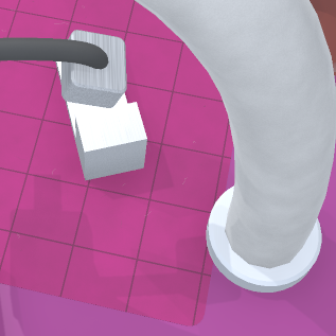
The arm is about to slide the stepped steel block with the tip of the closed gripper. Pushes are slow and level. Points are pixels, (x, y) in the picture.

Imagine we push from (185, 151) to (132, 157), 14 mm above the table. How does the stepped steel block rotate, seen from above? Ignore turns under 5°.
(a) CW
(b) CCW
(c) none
a
